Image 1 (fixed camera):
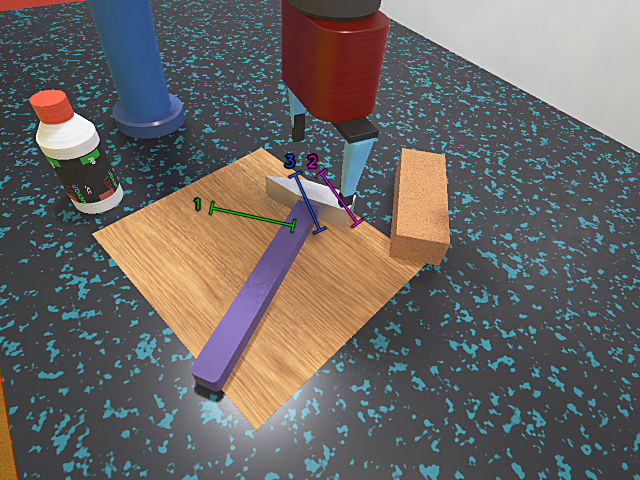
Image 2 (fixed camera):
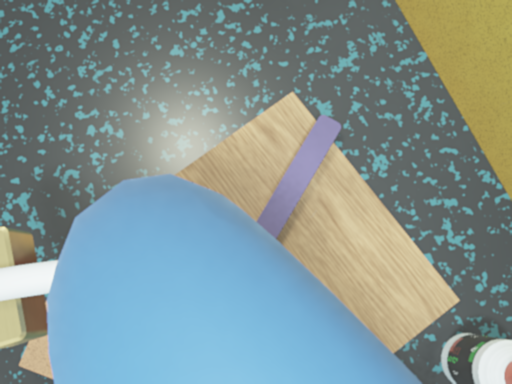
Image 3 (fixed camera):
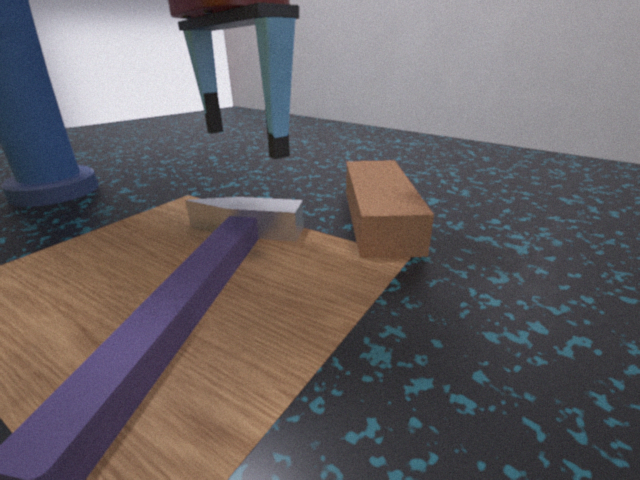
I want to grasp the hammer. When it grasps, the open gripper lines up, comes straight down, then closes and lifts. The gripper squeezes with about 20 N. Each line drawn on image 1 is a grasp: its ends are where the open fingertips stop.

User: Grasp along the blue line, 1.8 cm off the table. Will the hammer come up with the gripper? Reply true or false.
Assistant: true
